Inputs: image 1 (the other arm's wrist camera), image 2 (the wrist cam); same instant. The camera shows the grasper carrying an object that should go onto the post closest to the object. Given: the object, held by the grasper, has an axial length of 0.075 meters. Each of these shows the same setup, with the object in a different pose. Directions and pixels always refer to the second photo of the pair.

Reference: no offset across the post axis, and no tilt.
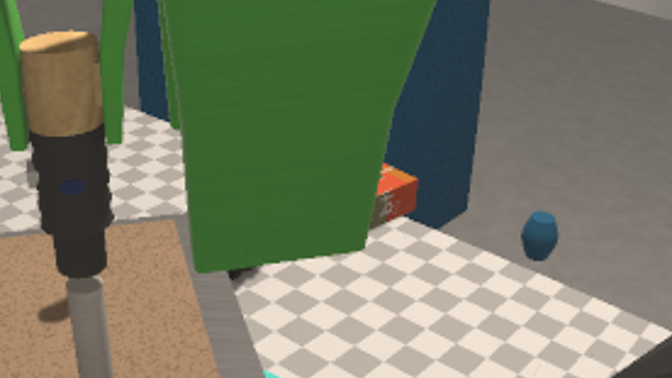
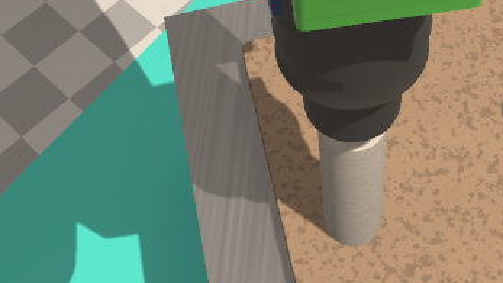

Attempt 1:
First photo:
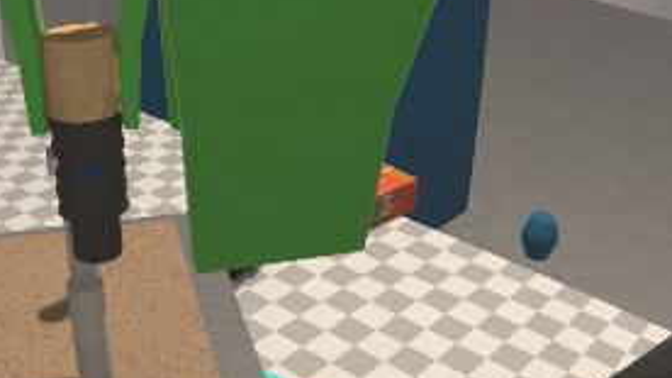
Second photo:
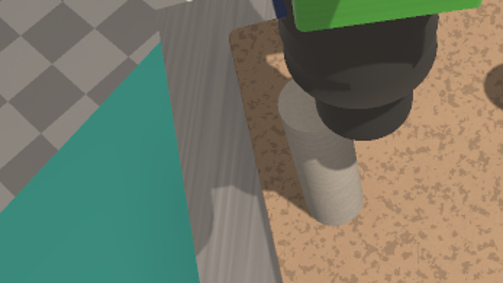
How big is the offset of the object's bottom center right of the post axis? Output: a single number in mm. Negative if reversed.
9.1

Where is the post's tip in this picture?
(311, 101)

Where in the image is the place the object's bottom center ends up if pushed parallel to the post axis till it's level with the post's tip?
(366, 115)

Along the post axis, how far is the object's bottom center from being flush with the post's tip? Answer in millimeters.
6.2 mm

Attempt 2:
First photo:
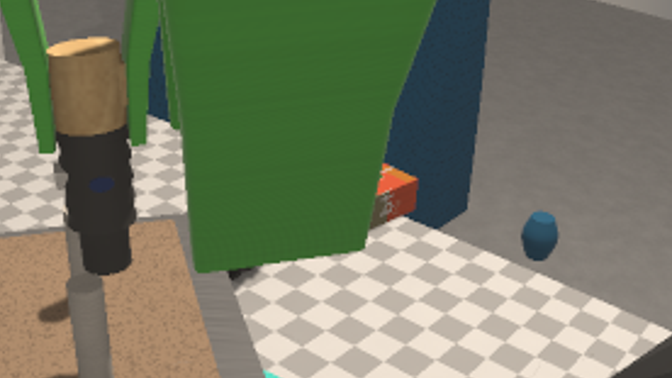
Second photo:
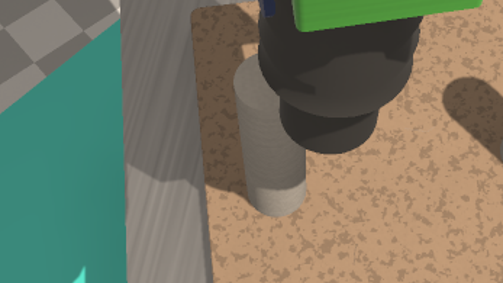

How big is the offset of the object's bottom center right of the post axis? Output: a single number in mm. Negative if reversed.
10.1

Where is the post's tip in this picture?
(269, 80)

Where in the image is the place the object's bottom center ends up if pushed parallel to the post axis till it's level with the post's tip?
(328, 115)

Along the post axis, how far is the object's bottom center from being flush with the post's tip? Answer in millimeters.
1.0 mm

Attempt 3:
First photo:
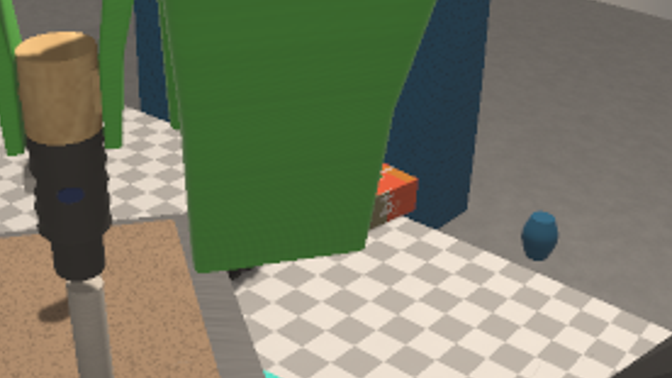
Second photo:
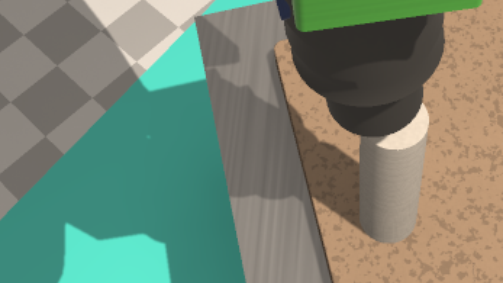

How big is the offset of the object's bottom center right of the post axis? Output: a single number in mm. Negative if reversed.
-3.7

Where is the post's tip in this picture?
(394, 118)

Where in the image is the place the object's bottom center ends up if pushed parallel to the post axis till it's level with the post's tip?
(373, 120)

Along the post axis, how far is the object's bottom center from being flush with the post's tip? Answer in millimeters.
9.0 mm
